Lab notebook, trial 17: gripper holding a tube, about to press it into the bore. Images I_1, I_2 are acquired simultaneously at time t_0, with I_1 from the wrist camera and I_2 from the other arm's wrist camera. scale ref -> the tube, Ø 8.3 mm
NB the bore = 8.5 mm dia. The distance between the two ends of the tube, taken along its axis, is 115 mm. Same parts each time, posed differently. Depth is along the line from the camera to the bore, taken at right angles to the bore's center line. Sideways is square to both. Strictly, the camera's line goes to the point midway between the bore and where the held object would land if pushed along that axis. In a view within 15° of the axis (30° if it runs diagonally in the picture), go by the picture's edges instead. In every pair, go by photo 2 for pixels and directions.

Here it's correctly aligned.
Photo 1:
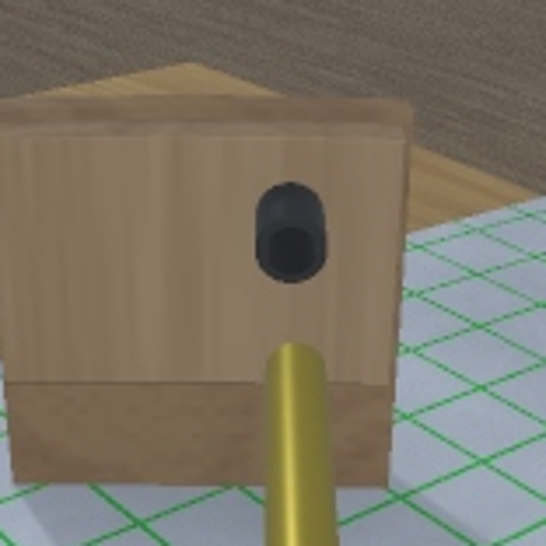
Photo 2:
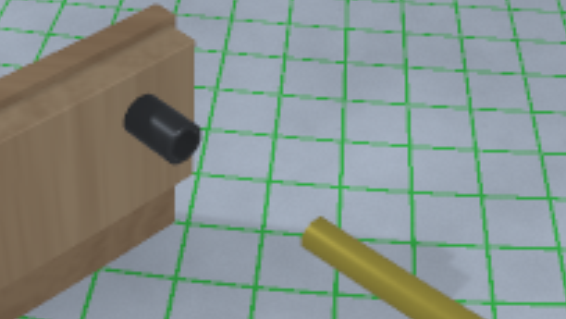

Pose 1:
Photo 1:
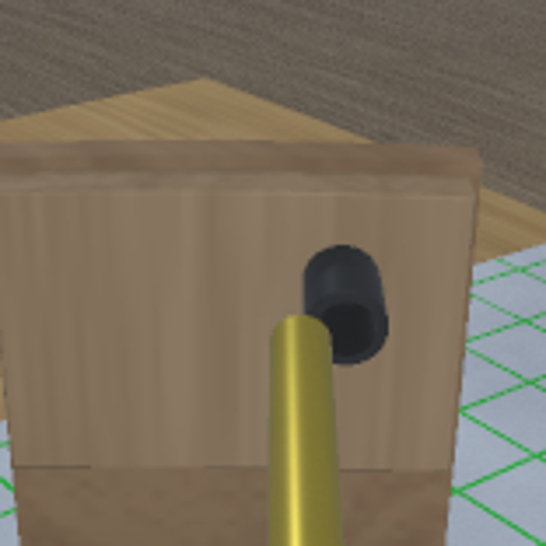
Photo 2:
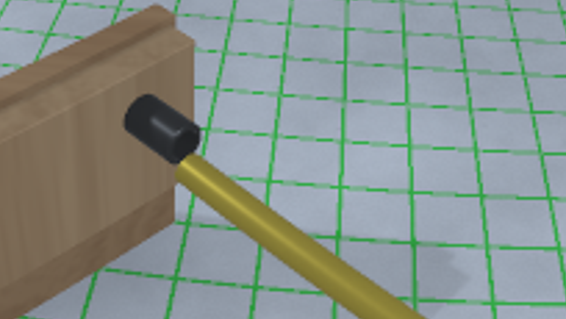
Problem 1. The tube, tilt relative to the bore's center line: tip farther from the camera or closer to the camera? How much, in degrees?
Closer, 2°
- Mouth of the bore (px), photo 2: x=185, y=145
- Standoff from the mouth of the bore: 8 mm

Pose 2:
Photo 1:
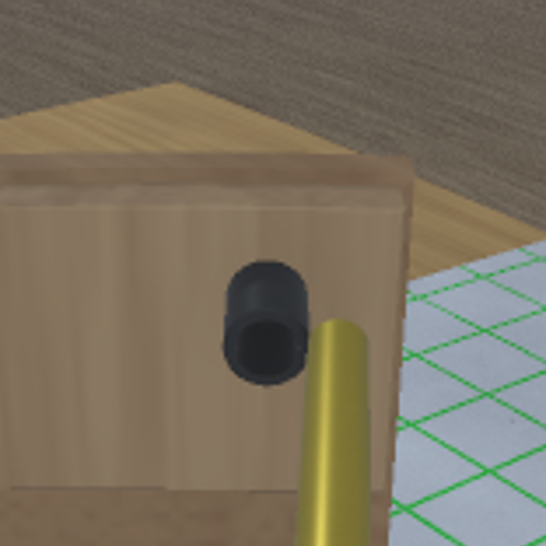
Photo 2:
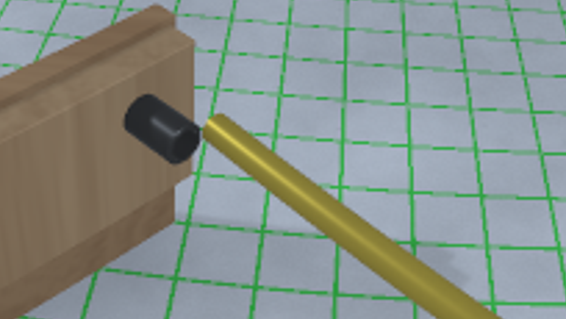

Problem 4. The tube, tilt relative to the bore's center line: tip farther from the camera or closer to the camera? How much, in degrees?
0°
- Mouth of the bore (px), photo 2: x=185, y=145
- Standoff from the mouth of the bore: 0 mm

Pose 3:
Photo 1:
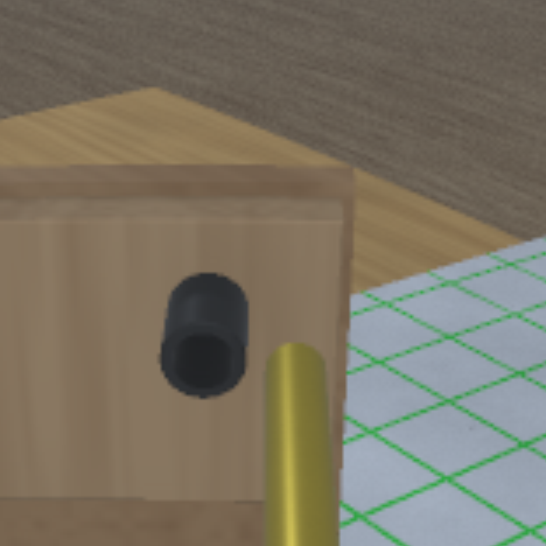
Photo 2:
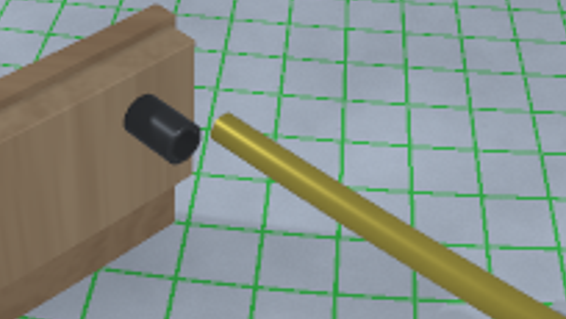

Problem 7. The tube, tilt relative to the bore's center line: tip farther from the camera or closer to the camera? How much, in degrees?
0°
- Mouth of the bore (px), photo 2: x=185, y=145
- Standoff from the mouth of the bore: 0 mm
